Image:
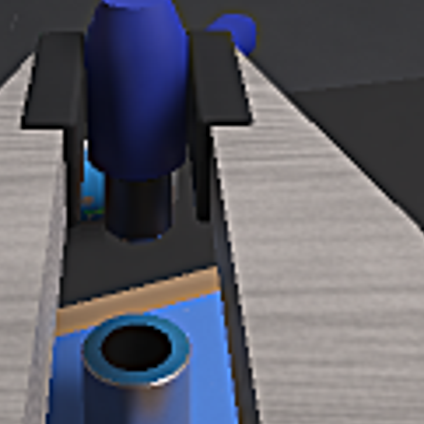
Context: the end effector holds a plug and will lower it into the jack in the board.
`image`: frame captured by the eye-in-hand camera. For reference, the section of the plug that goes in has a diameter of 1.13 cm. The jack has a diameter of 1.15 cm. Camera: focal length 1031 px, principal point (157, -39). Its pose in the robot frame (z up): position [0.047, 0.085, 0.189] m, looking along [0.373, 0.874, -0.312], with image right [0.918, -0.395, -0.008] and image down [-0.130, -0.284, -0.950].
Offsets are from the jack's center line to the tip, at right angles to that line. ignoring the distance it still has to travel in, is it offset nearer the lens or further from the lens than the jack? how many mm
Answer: further from the lens, 10 mm
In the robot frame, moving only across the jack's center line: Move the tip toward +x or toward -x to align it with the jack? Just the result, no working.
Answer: -x
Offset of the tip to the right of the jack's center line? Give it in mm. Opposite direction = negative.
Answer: 1
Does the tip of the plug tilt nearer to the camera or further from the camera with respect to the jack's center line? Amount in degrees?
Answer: 0°
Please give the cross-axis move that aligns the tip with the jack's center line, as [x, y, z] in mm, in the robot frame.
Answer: [-4.2, -8.8, 0.0]
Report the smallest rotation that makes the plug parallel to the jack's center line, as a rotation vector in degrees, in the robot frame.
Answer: [0, 0, 0]
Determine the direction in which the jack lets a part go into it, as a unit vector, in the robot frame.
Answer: [0.00, 0.00, -1.00]
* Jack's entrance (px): (136, 347)
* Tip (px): (138, 230)
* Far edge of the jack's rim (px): (136, 324)
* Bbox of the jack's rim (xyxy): [100, 324, 172, 372]
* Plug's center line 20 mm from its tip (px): (136, 121)
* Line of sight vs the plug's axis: 57°
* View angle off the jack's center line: 51°
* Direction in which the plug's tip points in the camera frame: [0.01, 0.95, 0.31]
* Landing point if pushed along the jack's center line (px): (139, 309)
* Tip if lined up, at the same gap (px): (135, 265)
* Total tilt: 0°
